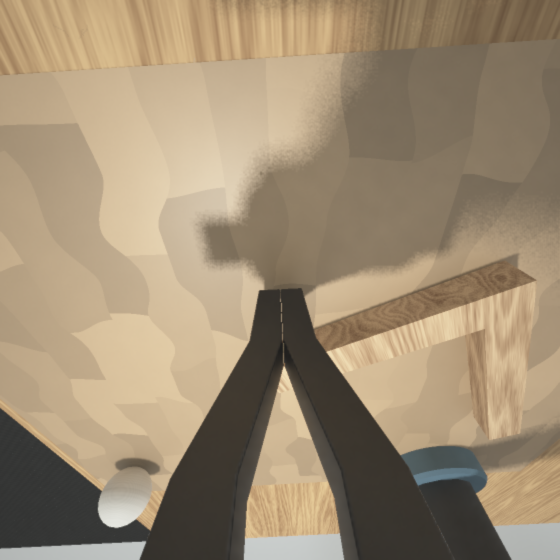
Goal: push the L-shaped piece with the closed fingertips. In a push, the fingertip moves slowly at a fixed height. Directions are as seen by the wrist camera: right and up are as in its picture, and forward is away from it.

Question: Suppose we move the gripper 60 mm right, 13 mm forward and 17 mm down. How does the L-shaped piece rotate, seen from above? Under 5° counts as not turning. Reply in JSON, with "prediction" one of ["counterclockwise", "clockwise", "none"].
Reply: {"prediction": "none"}
